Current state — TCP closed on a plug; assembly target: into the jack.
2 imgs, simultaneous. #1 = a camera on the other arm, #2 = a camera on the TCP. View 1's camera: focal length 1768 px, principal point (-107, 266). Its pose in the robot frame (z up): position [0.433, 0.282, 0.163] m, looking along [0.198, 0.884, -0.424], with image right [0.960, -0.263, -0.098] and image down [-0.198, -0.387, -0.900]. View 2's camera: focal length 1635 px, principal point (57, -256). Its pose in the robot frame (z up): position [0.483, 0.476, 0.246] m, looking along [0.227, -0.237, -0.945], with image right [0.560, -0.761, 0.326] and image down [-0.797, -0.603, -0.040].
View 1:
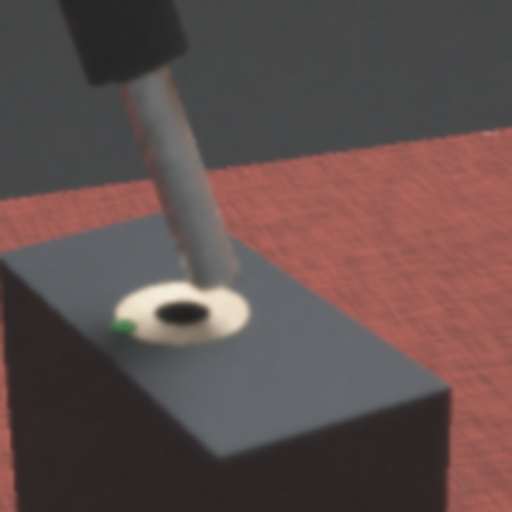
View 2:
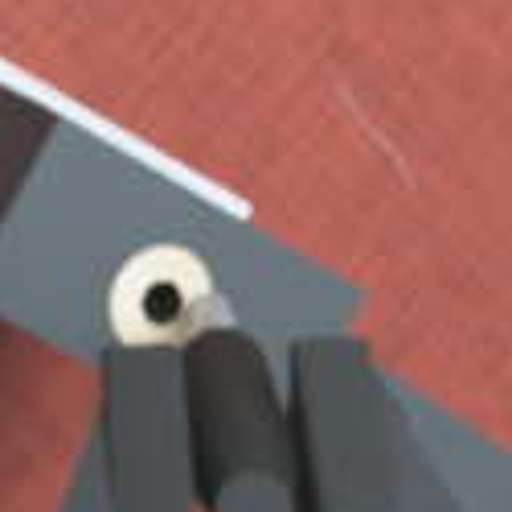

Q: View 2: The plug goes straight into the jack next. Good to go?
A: No. Swing the plug's rear end 20 deg to the right, pivoting on its tip. Shift the plug 3.3 mm to the left. Then slide it straight in.
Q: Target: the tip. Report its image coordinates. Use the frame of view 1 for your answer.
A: (217, 284)
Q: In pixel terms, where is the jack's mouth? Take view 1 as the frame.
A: (182, 313)
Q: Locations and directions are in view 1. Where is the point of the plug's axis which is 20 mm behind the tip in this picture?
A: (130, 41)
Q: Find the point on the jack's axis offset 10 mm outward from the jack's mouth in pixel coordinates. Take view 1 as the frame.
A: (178, 196)
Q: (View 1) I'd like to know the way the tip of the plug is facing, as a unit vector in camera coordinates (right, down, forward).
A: [0.36, 0.91, 0.19]
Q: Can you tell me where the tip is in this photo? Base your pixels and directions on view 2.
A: (206, 309)
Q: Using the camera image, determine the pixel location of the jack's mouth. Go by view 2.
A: (161, 301)
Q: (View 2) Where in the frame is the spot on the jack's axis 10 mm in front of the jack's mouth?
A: (204, 332)
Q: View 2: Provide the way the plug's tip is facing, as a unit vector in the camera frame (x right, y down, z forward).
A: [0.02, 0.04, 1.00]
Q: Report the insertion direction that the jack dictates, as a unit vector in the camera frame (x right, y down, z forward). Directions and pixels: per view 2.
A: [-0.33, 0.04, 0.94]
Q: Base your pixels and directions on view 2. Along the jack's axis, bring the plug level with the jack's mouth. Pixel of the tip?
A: (192, 300)
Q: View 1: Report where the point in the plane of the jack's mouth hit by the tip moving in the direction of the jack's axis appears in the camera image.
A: (218, 322)
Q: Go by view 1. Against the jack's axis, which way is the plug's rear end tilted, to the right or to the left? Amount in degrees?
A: Left, 17 deg
